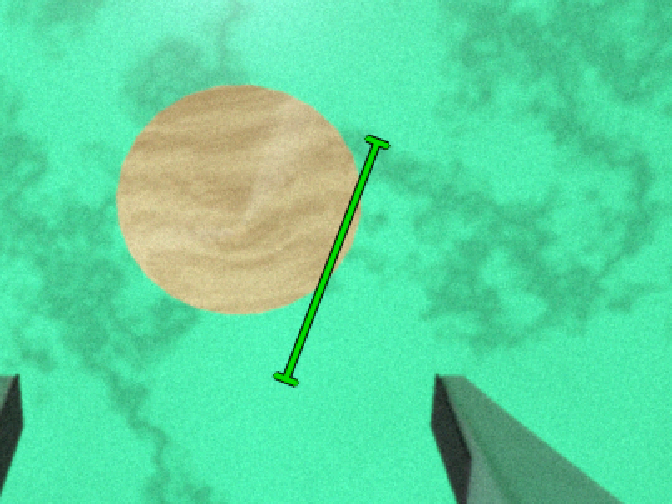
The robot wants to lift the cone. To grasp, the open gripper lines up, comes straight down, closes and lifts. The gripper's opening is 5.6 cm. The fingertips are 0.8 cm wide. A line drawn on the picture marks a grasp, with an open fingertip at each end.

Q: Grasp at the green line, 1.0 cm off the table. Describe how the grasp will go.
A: The fingers miss it, and close on air.
